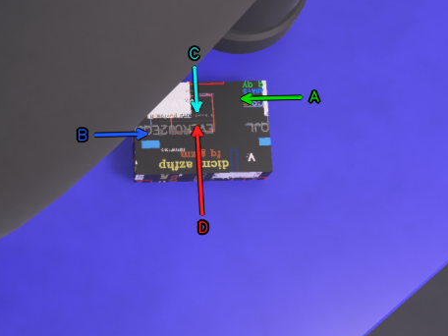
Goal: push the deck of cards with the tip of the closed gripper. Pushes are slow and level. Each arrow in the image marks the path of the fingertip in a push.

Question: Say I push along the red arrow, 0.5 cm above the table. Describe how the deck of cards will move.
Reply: It slides along with almost no turn.
